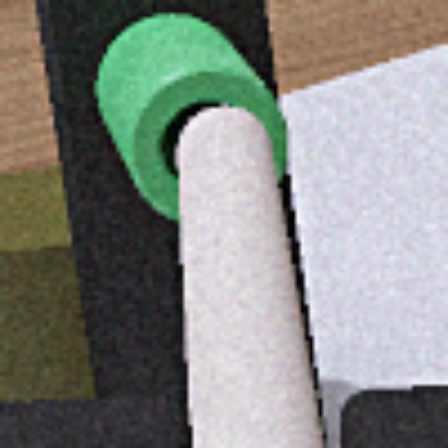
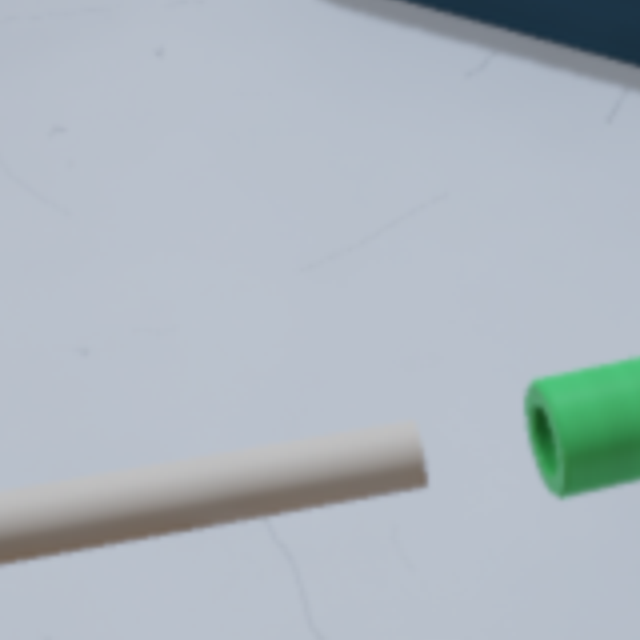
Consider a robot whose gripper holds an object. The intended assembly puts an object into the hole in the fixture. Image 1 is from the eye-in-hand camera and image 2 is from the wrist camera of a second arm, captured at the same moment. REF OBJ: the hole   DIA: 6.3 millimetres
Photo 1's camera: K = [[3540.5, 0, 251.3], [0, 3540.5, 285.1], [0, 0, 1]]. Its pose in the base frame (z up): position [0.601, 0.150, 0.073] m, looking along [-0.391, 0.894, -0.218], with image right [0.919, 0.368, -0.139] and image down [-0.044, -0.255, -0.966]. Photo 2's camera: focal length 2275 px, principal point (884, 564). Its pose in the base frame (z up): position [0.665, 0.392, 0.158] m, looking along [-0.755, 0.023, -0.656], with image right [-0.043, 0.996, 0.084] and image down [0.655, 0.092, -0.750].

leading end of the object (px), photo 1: (224, 152)
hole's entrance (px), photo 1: (209, 147)
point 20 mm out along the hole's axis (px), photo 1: (243, 200)
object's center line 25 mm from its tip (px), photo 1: (234, 239)
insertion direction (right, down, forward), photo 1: [-0.12, -0.20, 0.97]
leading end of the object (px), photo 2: (419, 454)
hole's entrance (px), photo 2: (543, 440)
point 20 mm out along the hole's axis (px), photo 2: (323, 489)
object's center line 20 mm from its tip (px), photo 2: (184, 495)
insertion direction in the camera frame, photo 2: [0.89, -0.23, 0.38]
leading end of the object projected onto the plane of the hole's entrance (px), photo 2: (543, 426)
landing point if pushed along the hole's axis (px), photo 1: (205, 124)
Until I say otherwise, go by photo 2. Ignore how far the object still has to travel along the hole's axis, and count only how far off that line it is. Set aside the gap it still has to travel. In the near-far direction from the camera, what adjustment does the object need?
Move it farther from the camera.
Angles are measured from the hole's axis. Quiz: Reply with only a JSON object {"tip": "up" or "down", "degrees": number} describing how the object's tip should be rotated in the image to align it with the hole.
{"tip": "up", "degrees": 2}
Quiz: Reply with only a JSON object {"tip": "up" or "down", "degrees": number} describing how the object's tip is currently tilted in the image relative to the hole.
{"tip": "down", "degrees": 2}
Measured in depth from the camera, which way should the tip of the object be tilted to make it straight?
Away from the camera
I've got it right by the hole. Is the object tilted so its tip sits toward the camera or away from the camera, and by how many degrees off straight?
Tip toward the camera, 5°
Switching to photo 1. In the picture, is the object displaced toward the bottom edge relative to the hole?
No
